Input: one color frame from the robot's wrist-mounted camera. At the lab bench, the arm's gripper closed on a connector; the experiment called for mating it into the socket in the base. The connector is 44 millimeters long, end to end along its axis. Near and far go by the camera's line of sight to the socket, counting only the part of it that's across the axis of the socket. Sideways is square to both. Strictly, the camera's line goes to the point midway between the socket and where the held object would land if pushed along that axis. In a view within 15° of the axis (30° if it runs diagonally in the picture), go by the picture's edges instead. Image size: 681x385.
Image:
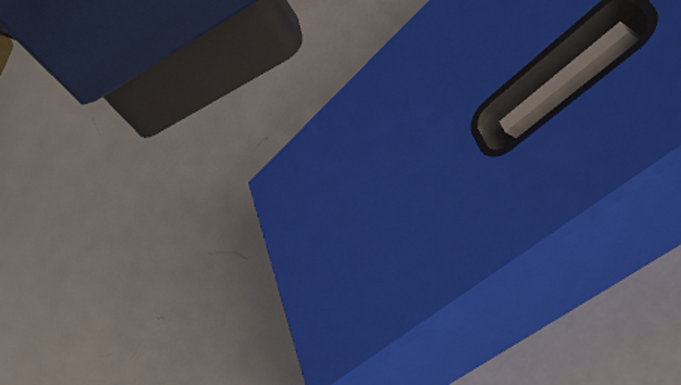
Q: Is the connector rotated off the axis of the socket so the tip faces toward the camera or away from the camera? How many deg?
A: Away, 8 deg
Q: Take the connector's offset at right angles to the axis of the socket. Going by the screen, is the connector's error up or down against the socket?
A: The error is down on the screen.
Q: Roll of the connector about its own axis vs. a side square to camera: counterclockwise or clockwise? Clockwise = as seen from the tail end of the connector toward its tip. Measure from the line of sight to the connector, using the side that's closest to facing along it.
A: Clockwise
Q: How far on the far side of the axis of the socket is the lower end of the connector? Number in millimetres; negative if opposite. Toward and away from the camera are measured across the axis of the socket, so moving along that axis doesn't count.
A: 0.5
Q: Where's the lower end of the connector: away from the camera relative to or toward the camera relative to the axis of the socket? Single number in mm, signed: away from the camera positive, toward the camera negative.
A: 0.5
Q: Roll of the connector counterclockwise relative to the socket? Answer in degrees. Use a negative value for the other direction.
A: -5
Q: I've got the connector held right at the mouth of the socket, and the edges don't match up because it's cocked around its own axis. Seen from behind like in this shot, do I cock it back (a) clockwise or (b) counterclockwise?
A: b
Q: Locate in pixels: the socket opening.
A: (555, 76)
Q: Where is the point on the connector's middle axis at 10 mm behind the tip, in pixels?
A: (166, 18)
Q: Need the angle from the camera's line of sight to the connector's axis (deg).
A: 52 deg
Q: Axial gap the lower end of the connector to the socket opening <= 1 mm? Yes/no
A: No
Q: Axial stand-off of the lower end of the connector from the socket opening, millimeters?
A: 41.7 mm
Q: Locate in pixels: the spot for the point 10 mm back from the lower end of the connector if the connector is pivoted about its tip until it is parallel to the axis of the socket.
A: (141, 42)
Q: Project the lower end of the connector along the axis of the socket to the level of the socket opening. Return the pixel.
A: (459, 198)
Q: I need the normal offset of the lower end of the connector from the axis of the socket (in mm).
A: 17.6 mm
